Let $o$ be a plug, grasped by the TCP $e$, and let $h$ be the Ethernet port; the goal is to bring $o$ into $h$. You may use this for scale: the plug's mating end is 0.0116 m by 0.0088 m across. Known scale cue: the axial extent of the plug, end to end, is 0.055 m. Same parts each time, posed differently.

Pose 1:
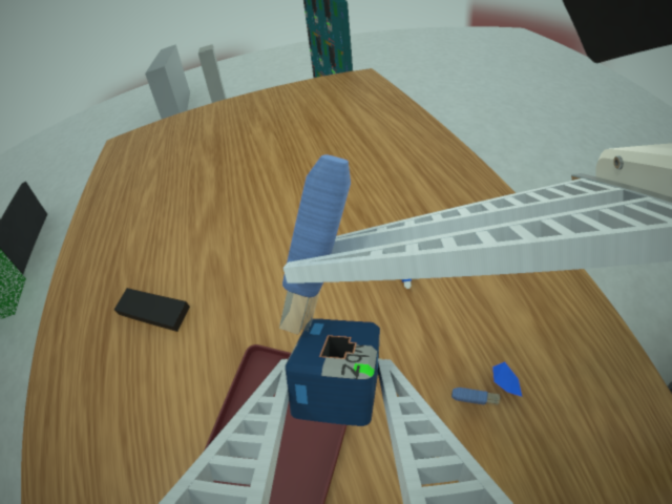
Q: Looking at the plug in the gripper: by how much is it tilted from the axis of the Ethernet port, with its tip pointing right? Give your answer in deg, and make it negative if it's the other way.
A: -15.0
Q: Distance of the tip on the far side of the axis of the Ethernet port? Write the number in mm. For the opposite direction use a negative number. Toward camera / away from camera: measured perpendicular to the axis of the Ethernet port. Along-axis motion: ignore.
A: 10.3
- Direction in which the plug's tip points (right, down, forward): [-0.25, 0.89, 0.38]

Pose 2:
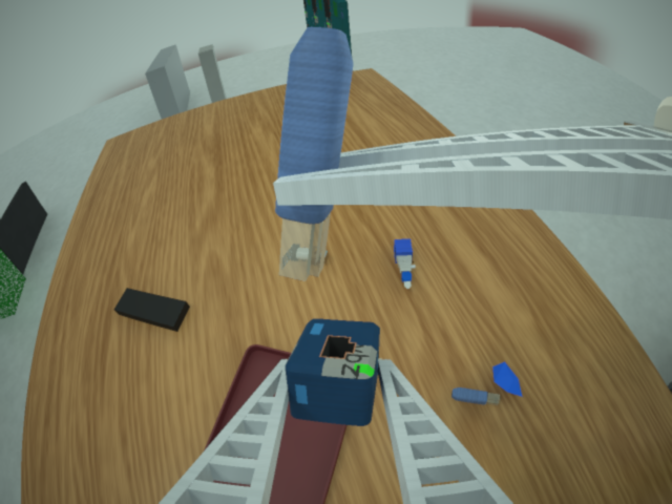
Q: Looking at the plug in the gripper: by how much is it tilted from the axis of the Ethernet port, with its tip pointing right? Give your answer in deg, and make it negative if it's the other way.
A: -8.0
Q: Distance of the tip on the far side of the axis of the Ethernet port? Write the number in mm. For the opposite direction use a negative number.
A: -11.5
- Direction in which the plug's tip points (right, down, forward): [-0.13, 0.88, 0.46]

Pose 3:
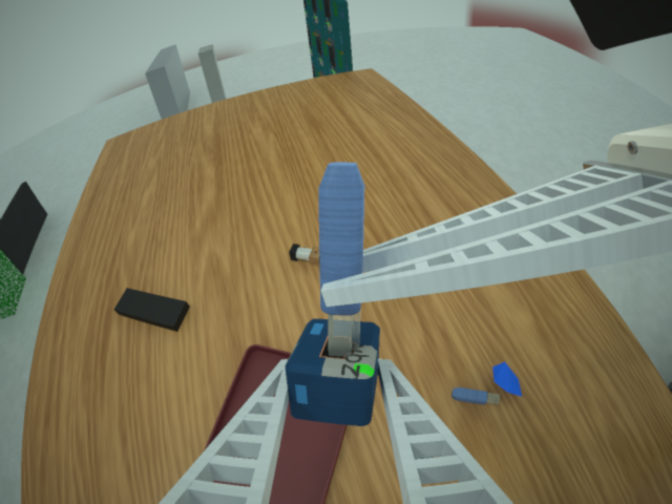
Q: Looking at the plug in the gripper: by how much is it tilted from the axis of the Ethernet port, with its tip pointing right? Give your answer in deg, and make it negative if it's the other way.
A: -1.1
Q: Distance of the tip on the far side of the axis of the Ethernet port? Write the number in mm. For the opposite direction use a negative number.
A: -0.3
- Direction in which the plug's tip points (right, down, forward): [0.00, 0.94, 0.33]

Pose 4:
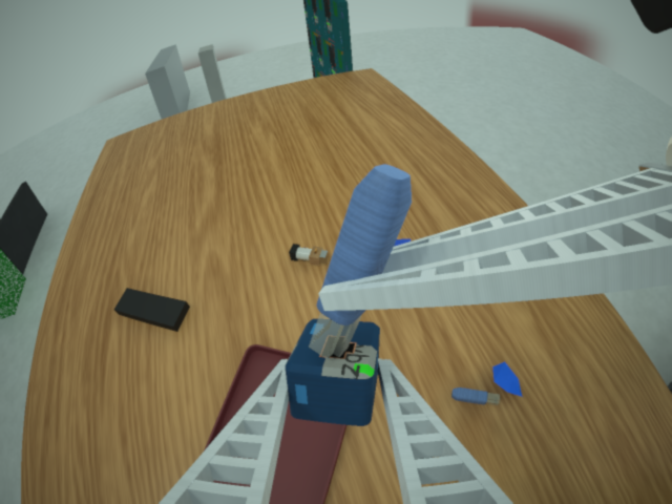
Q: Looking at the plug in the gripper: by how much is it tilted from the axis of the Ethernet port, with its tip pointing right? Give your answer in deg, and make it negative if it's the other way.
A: -16.5
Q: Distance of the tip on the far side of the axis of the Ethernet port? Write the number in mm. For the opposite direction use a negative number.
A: -3.1
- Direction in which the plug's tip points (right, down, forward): [-0.27, 0.82, 0.50]

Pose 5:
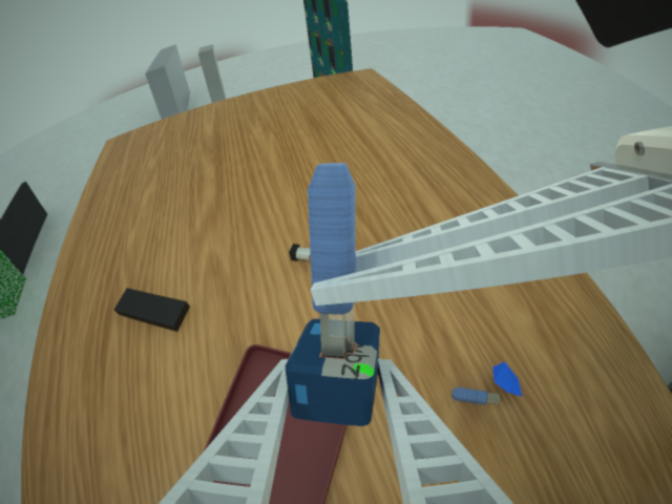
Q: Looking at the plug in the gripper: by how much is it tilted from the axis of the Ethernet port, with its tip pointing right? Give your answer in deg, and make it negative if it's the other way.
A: 0.0
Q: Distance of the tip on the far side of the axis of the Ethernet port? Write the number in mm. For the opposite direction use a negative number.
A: 0.0
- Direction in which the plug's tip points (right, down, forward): [0.02, 0.95, 0.30]

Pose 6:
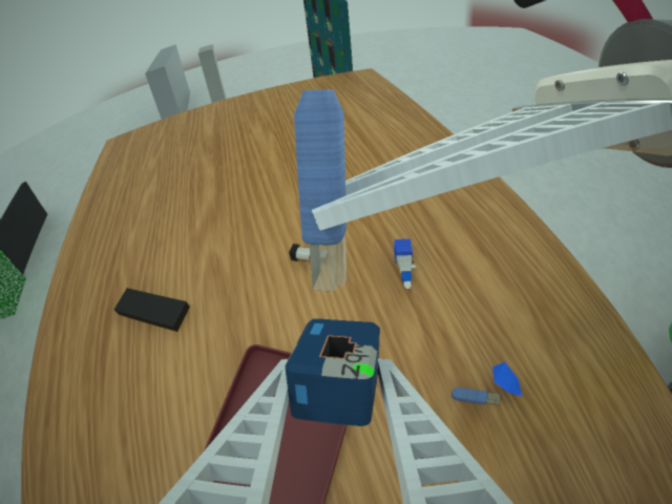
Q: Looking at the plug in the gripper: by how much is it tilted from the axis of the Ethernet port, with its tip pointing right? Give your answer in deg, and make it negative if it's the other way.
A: 0.9
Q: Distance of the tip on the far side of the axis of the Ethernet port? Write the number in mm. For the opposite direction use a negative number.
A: 5.0
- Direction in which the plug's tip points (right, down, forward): [0.03, 0.91, 0.41]

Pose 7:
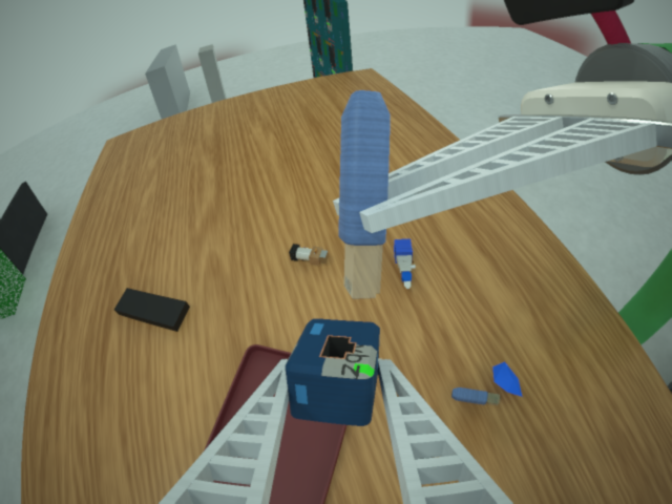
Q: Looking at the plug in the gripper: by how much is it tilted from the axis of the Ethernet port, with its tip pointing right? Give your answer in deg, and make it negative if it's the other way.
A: -2.3
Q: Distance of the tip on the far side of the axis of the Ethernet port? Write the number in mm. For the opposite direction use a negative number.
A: -1.3
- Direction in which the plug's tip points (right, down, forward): [-0.02, 0.97, 0.22]

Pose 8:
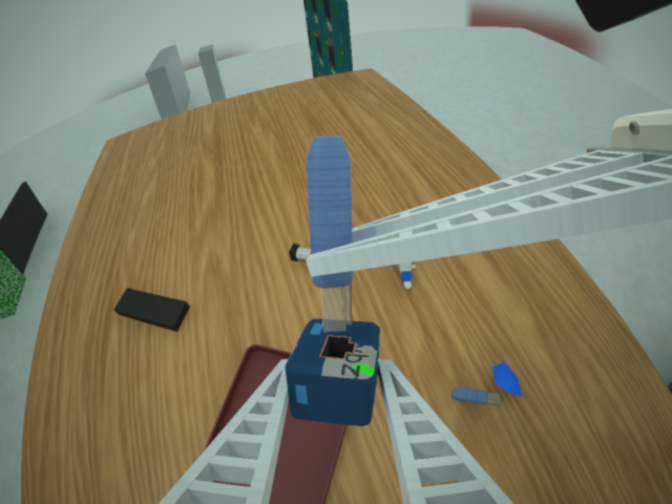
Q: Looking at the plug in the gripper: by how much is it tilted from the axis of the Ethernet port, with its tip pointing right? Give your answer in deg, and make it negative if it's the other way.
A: 0.5
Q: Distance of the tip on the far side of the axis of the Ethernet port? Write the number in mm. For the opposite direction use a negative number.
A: 2.5
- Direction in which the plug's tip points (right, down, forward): [0.03, 0.94, 0.34]
